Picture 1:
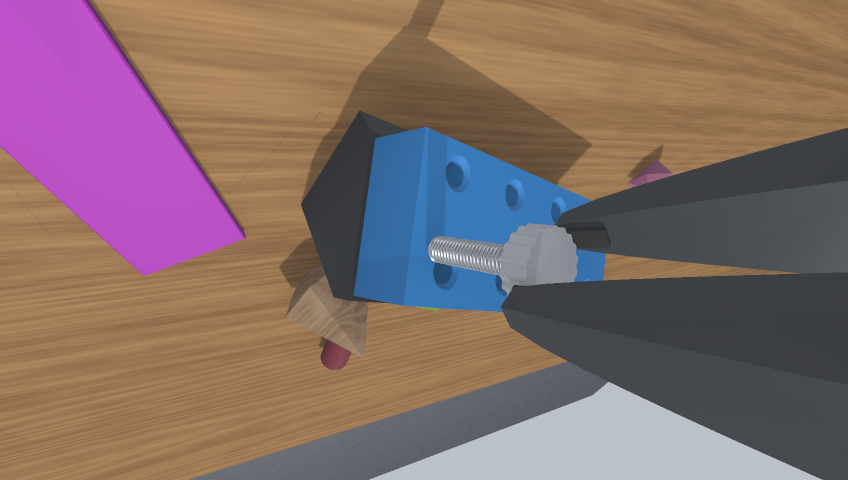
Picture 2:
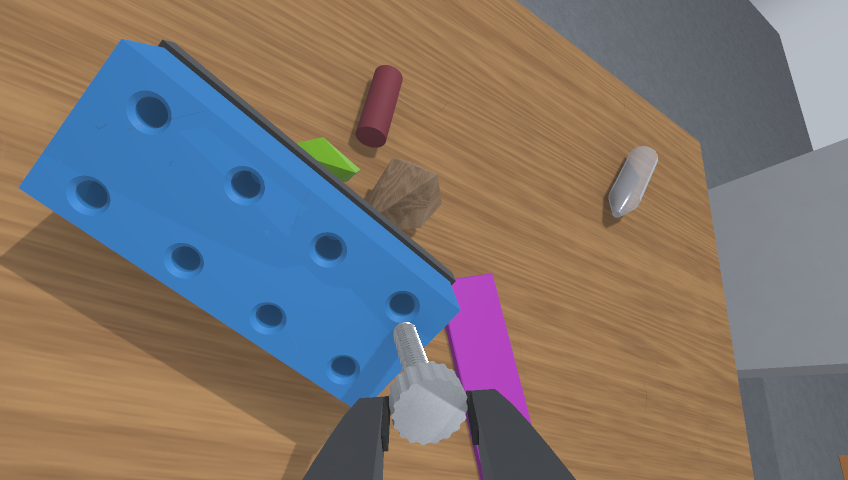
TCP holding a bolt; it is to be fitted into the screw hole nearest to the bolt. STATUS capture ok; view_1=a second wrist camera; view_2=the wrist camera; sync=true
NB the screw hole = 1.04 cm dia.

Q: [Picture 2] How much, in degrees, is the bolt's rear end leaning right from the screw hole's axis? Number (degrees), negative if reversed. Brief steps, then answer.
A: Tip at x=404, y=332
30 mm back along its center line: x=418, y=374
If it were straight, that would be at x=409, y=376
The difference has a component of 9.4 px right
At about 2.91 px/mm, that's 9.4 / 2.91 = 3.2 mm
Its rear end leans asin(3.2 / 30) = 6° that way, so its tip points left
Answer: 6
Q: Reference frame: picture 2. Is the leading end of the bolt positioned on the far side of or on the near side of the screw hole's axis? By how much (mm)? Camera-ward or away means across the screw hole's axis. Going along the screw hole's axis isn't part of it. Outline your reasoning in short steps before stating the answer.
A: Picture 2: tip at x=404, y=332, screw hole at x=402, y=307
Picture 1: tip at x=438, y=249, screw hole at x=446, y=271
Let g be the gap along the axis, d the offset away from picture 2's camera, and s the offset to the right in picture 2
s ≈ -0.2 mm
In picture 2 it looks 10.2 mm out along the axis: 0.45 g + 0.89 d = 10.2
In picture 1 it looks -3.9 mm out along the axis: 0.73 g - 0.49 d - 0.49 s = -3.9
Solving: g = 1.7 mm, d = 10.6 mm
Answer: 10.6 mm to the far side
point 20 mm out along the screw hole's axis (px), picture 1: x=488, y=275
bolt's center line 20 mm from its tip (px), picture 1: x=477, y=255
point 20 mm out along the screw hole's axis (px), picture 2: x=404, y=331
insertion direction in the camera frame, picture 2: [-0.09, -0.31, 0.95]
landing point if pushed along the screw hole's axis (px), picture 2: x=404, y=330
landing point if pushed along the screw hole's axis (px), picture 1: x=434, y=249
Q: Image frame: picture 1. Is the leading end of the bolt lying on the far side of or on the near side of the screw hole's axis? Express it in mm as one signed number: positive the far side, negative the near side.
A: -7.2
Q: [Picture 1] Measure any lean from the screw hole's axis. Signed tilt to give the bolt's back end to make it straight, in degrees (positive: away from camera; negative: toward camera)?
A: +5°
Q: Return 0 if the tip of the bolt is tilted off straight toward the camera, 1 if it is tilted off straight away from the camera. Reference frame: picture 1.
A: 1
